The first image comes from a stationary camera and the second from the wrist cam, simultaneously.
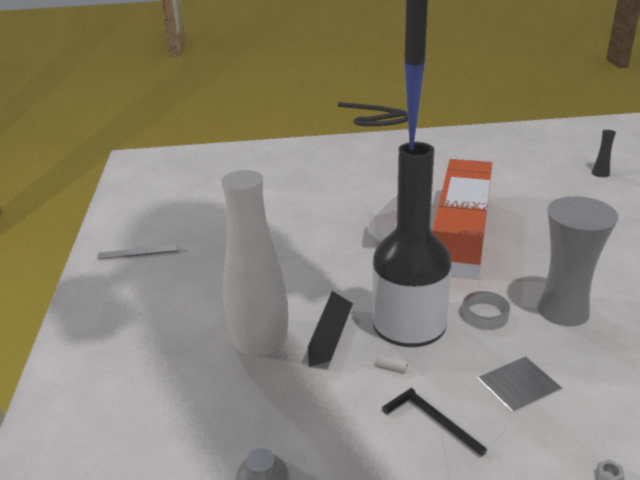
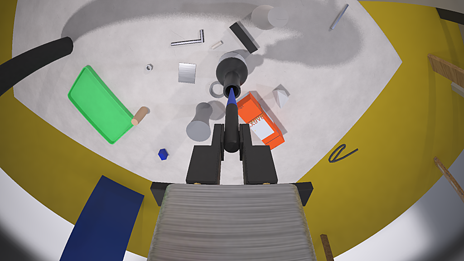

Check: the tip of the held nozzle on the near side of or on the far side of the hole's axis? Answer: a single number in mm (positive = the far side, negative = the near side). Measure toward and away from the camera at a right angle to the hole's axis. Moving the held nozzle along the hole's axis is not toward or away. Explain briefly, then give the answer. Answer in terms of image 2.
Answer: Image 2: leading end at (231, 88), hole at (231, 91)
Image 1: leading end at (411, 148), hole at (416, 149)
Let g be the gap along the axis, d the offset away from image 2's camera, and s the offset to the right in image 2
s ≈ -0.2 mm
In image 2 it looks -3.5 mm out along the axis: 0.37 g + 0.93 d = -3.5
In image 1 it looks 0.1 mm out along the axis: 0.91 g + 0.29 d + 0.31 s = 0.1
Solving: g = 1.6 mm, d = -4.4 mm
Answer: -4.4
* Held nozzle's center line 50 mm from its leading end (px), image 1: (414, 69)
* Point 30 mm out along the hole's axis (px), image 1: (418, 103)
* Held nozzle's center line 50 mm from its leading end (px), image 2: (231, 106)
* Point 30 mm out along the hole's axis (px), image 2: (232, 101)
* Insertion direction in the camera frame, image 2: [0.00, -0.55, 0.84]
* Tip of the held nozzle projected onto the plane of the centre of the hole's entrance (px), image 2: (231, 88)
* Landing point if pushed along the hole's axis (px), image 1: (411, 151)
